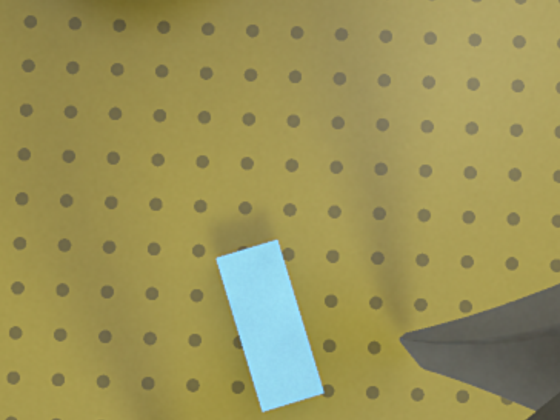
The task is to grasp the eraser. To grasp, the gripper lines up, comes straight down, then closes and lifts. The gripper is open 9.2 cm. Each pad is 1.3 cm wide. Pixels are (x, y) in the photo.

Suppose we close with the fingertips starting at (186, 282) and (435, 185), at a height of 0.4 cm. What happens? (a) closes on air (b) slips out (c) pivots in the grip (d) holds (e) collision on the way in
b
